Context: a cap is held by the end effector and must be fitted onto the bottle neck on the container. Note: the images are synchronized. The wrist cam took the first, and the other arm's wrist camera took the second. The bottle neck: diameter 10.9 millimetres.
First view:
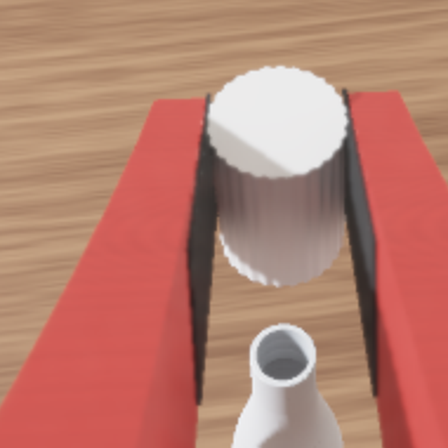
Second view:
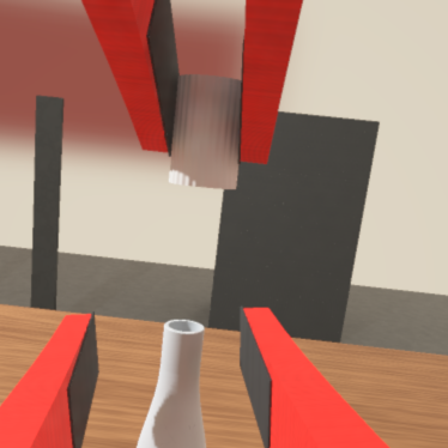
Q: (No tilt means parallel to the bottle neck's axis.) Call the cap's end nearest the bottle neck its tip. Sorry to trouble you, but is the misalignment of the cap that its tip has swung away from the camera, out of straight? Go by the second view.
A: No

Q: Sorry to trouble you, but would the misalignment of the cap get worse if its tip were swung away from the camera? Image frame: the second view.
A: No

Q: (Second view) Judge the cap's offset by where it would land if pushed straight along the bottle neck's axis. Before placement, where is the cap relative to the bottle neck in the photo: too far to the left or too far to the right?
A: It's too far to the right.

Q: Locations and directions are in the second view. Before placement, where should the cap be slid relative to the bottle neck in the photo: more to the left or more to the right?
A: It should be slid more to the left.

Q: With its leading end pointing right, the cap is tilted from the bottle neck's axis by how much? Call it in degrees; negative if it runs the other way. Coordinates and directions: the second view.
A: 0
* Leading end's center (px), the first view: (282,231)
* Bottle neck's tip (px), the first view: (283,354)
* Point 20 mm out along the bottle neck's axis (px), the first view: (280,297)
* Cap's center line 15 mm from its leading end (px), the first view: (279,169)
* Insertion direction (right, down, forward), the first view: [-0.01, 0.64, 0.77]
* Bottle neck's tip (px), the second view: (184,326)
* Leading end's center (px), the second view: (202,185)
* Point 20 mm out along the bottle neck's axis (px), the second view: (191,253)
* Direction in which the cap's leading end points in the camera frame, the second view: [-0.10, 0.97, 0.23]
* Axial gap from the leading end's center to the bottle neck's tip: 37.7 mm
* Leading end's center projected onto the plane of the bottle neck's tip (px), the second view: (187,325)
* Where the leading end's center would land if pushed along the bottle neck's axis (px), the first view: (287,349)

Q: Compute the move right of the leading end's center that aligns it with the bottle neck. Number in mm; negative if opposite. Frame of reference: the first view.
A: -0.8

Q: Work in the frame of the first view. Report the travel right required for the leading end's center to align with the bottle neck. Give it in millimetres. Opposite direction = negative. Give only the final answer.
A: -0.8
